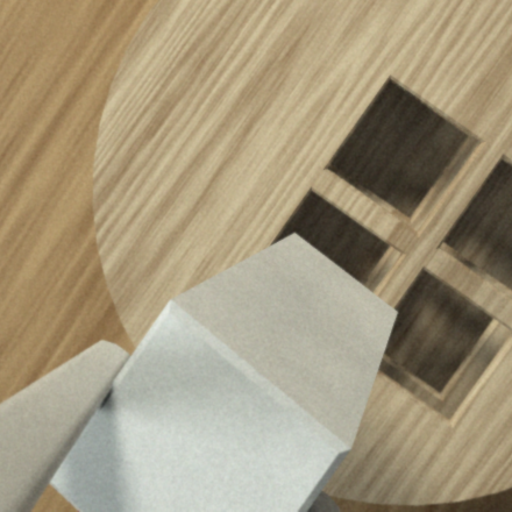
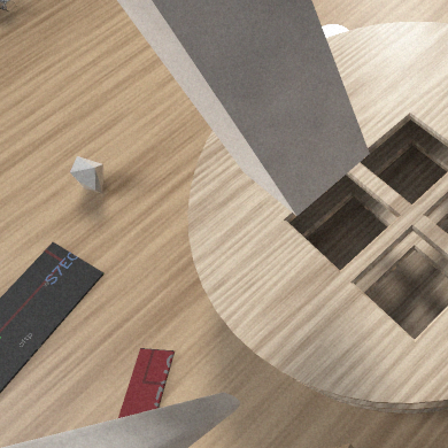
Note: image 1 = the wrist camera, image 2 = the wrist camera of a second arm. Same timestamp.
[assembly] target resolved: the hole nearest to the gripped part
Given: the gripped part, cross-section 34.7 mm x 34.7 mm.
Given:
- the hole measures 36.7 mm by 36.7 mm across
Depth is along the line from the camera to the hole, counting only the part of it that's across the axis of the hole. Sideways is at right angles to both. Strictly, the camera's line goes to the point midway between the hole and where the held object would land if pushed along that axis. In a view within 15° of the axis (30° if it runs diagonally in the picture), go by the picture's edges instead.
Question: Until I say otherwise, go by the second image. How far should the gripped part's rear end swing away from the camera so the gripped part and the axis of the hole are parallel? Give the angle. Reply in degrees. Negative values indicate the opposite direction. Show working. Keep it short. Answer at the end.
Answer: If it were straight, the gripped part would be seen about 39° from end-on
It's seen about 50° from end-on
Its rear end leans 50 - 39 = 11° away from the camera, so its tip points toward the camera
Answer: -11

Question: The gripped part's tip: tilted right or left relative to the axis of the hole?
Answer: Right

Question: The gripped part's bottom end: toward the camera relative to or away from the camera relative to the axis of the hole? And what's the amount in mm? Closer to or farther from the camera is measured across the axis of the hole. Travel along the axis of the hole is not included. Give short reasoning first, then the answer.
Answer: The second image: tip at (306, 165), hole at (342, 217)
The first image: tip at (309, 322), hole at (325, 267)
Let g be the gap along the axis, d the offset away from the second image's camera, and s the offset to the right in the second image
s ≈ -5.4 mm
In the second image it looks 22.4 mm out along the axis: 0.53 g + 0.85 d + 0.02 s = 22.4
In the first image it looks 14.4 mm out along the axis: 0.26 g - 0.83 d - 0.5 s = 14.4
Solving: g = 43.3 mm, d = -0.5 mm
Answer: Toward, 0.5 mm

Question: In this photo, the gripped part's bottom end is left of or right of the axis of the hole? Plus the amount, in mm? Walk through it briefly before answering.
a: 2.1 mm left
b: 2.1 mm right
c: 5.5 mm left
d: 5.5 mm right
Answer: Tip at (306, 165), hole at (342, 217)
Gap along the axis ≈ 43.4 mm
Pushed straight in, it lands at (331, 222)
Its miss has a component of 12.0 px left
Scale that way ≈ 2.2 px/mm
Offset = 12.0 / 2.2 = 5.5 mm
Answer: c

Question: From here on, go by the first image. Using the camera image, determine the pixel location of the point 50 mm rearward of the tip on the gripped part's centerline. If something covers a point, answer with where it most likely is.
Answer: (266, 375)

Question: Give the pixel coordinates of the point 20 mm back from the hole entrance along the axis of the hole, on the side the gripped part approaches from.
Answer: (325, 285)

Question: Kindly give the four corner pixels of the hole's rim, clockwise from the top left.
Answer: (311, 190), (402, 254), (338, 345), (248, 280)

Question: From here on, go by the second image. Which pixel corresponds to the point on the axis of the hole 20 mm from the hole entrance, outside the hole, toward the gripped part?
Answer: (333, 194)

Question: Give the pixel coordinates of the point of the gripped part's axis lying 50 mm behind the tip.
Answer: (235, 38)

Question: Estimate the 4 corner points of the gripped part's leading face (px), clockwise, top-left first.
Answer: (249, 173), (312, 122), (366, 156), (298, 214)

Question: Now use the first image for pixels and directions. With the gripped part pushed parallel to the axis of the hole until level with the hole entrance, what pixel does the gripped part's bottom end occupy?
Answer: (312, 277)

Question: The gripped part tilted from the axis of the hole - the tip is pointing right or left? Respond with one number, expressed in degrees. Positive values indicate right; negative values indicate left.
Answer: 10

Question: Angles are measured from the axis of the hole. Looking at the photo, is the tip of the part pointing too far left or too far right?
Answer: It's pointing too far right.
